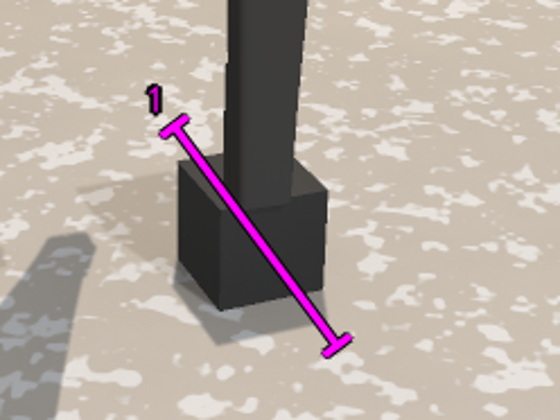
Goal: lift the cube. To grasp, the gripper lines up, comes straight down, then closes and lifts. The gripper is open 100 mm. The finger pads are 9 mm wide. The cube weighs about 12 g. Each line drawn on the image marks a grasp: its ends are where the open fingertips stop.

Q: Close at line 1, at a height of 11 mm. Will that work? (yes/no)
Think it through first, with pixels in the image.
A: Open fingertips: [174, 126] and [337, 345]
Way in: clear.
The fingers overlap it by 13 mm from their tips.
Width at the pads: 23 mm
Once gripped, the pads press on it head-on.
Weight: about 12 g
Center of mass: [249, 225], 0 mm horizontally from the middle of where it's gripped
The pads can hold that.
Answer: yes
